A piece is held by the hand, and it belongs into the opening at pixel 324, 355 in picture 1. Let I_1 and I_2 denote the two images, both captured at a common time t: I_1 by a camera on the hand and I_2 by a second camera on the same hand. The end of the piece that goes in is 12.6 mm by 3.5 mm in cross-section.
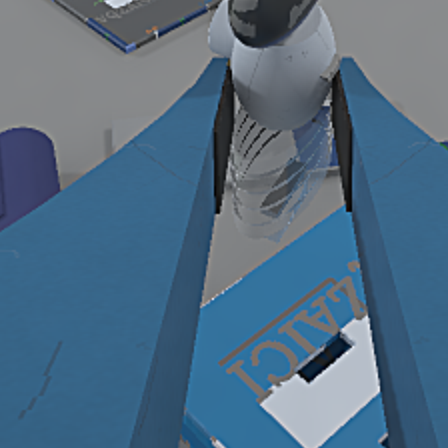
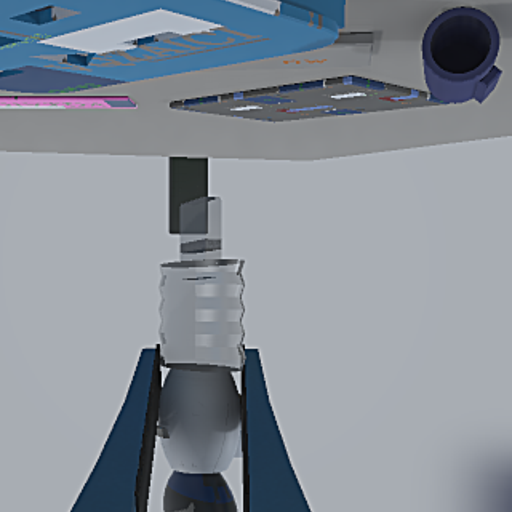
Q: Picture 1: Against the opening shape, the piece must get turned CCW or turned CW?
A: CW

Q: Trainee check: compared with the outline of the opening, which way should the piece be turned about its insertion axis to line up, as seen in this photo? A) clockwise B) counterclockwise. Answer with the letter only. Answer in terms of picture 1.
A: A

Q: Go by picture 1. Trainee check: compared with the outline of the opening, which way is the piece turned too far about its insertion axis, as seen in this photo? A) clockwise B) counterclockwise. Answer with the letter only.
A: B

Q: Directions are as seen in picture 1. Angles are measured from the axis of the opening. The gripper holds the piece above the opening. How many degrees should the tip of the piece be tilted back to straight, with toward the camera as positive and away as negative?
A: +8.0°

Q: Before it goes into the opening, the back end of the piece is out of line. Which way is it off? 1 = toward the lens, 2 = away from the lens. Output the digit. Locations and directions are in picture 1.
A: 1

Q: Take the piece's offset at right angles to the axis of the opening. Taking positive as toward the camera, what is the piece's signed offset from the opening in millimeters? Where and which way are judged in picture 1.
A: -11.5 mm

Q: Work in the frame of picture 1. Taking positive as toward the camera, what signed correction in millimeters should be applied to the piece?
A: +11.5 mm

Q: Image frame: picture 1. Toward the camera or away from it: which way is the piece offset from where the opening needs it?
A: Away

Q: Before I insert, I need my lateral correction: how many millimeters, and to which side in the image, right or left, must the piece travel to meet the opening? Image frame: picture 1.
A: 9.0 mm, right

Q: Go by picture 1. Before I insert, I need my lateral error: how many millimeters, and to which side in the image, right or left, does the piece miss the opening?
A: 9.0 mm, left

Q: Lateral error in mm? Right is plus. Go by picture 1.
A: -9.0 mm

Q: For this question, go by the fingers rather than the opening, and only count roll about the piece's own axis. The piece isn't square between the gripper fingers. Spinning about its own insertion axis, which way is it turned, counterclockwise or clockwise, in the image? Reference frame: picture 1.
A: clockwise

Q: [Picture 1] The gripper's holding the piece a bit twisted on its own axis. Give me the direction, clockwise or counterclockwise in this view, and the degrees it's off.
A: Clockwise, 27.3°

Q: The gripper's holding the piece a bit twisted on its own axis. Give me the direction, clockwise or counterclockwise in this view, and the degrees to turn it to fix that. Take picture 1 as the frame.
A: Counterclockwise, 27.3°
